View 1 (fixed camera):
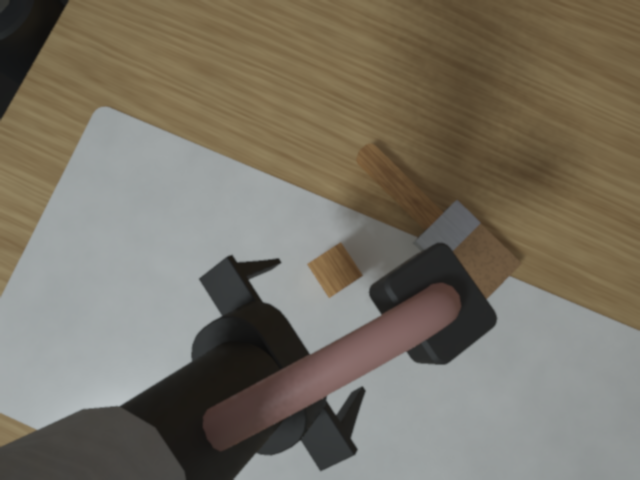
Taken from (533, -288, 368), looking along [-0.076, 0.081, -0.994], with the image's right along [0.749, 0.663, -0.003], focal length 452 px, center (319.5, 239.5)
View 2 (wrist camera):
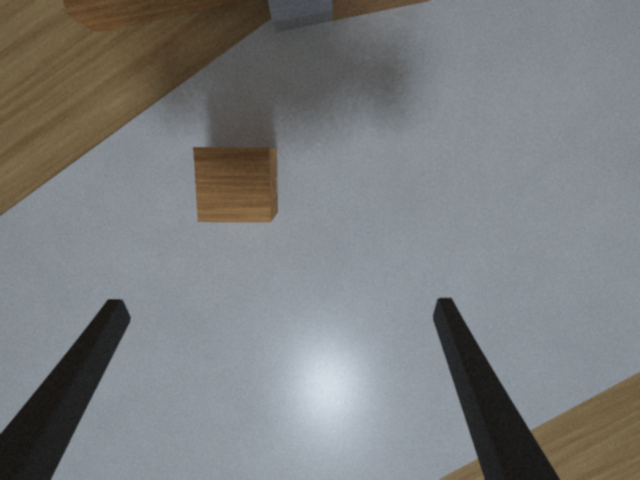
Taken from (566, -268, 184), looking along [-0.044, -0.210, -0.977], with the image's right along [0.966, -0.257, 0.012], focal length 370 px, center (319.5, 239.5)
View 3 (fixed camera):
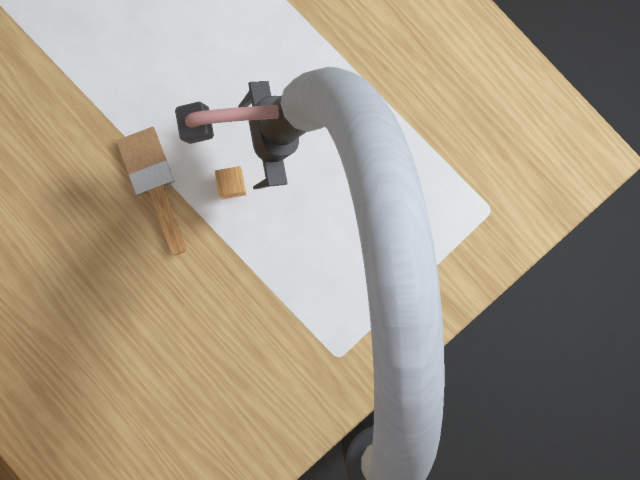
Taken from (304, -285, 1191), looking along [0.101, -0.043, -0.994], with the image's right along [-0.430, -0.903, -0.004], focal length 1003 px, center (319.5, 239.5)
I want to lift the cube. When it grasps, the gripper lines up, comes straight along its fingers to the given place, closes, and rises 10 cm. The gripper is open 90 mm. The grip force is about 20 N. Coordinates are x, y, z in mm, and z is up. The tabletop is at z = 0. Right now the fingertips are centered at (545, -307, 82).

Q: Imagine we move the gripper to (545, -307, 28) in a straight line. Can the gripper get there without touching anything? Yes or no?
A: Yes
